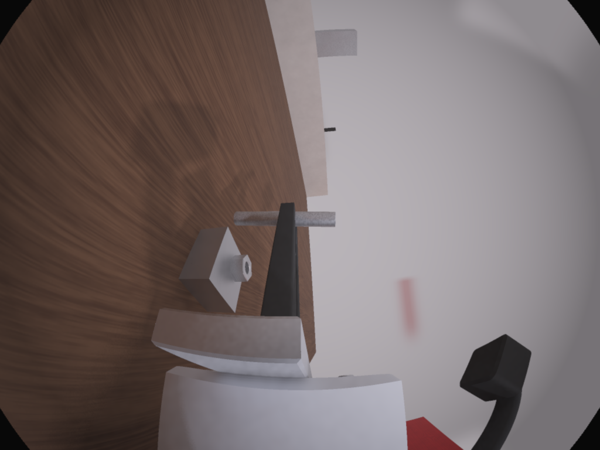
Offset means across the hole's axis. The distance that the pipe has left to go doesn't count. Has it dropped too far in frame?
No
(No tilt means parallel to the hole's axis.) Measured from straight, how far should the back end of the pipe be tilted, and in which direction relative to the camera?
3.8°, away from the camera
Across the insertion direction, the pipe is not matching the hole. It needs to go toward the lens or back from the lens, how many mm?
Back from the lens, 17 mm.
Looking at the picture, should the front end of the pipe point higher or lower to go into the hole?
lower
